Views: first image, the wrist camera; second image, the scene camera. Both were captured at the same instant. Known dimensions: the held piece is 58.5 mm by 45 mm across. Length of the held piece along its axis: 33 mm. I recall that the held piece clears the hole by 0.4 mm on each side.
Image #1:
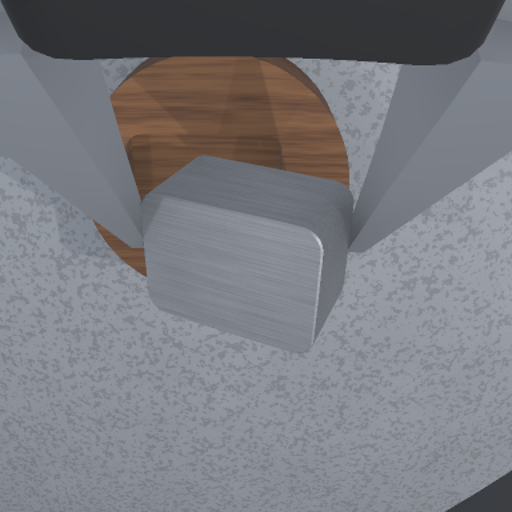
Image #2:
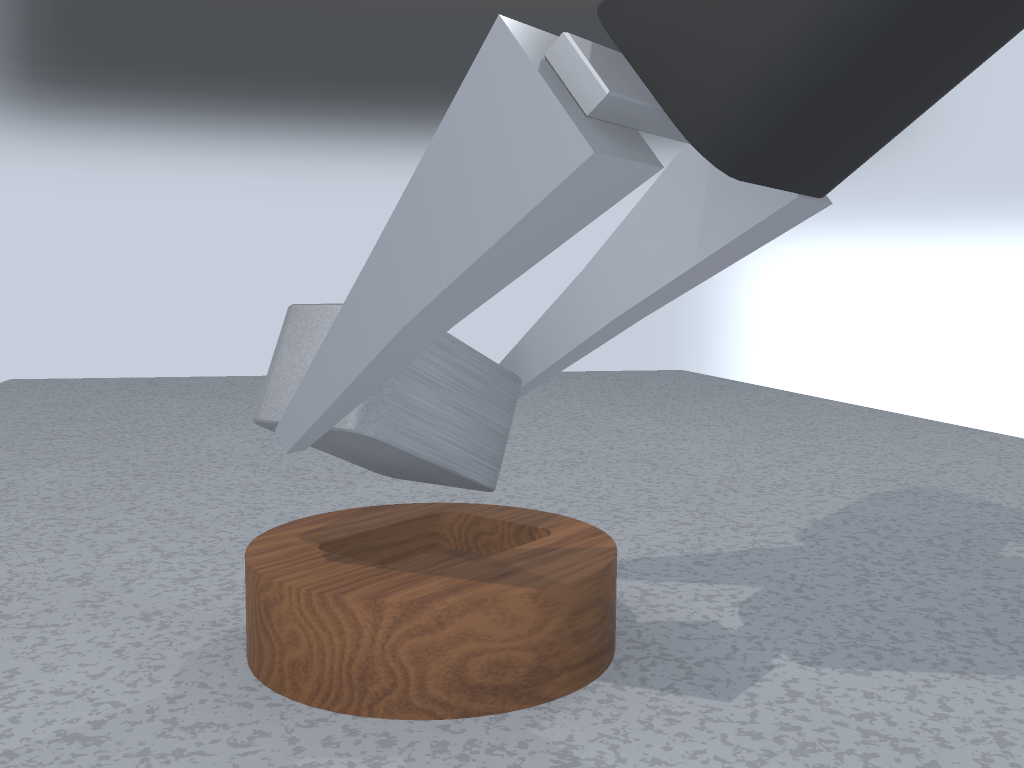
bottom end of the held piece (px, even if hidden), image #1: (267, 226)
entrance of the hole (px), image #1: (203, 189)
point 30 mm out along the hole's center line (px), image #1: (196, 227)
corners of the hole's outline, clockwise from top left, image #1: (123, 134), (282, 134), (278, 241), (133, 239)
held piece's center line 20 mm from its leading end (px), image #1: (243, 255)
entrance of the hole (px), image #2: (438, 539)
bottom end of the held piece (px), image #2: (377, 458)
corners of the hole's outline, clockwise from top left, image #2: (307, 547), (445, 509), (560, 531), (429, 577)
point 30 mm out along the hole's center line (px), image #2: (438, 437)
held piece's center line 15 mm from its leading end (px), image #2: (392, 405)
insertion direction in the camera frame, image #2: [-0.01, 1.00, 0.10]
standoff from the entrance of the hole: 27.0 mm
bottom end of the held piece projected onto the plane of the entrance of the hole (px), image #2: (377, 556)
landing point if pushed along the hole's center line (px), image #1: (265, 192)
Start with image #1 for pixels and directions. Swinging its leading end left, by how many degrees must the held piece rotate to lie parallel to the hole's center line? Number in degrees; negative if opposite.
+24
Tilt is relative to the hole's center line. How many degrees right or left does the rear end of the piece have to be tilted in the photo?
24° right.
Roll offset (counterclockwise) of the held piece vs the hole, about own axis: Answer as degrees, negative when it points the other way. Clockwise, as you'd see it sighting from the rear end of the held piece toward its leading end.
0
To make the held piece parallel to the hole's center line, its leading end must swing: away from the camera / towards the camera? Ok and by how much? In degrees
3° away
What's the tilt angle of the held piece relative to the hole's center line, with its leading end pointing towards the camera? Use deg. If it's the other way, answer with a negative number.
+3
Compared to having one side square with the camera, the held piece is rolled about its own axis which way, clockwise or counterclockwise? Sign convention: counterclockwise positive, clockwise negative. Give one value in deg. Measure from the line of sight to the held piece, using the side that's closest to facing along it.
+33
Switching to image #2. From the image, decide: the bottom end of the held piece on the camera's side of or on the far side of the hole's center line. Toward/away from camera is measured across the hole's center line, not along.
camera's side
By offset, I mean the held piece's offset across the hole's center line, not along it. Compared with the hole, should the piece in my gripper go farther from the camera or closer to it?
It should go farther from the camera.
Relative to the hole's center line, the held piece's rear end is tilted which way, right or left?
right
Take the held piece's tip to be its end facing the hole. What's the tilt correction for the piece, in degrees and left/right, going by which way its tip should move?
15° right
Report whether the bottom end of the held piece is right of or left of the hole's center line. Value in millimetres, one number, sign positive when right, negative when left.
-17.1
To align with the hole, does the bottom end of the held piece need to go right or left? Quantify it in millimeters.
17.1 mm right
